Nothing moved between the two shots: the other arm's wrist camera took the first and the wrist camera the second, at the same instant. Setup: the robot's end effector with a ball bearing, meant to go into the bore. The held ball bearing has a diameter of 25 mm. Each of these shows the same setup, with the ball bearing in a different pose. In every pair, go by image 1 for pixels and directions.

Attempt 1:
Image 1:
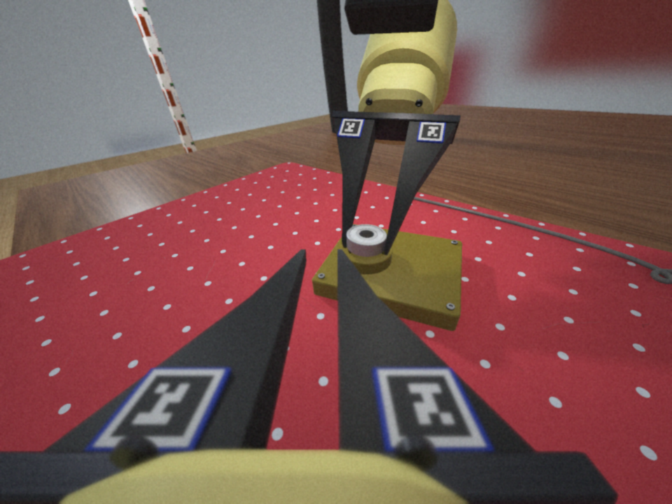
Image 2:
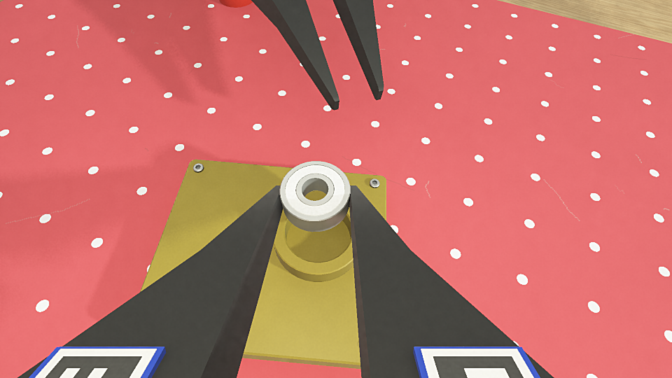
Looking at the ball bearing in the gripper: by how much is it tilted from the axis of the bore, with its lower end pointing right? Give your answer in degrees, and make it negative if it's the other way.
-2

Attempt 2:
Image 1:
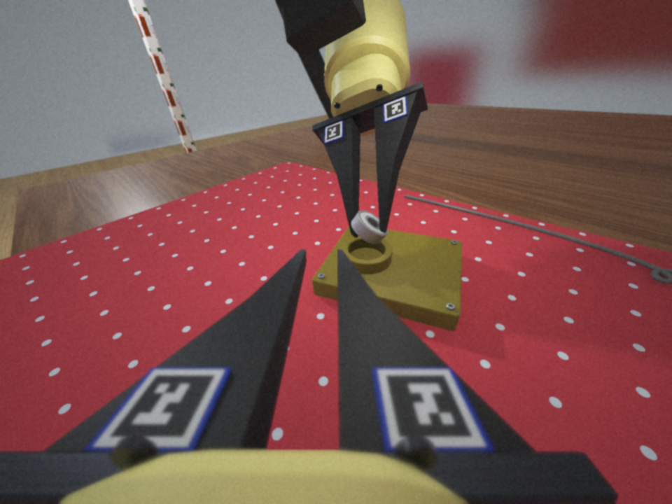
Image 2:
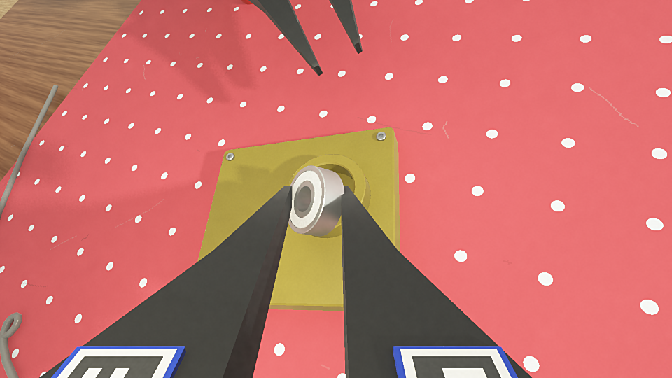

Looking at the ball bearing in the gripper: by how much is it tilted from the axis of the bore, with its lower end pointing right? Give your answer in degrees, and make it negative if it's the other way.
-33
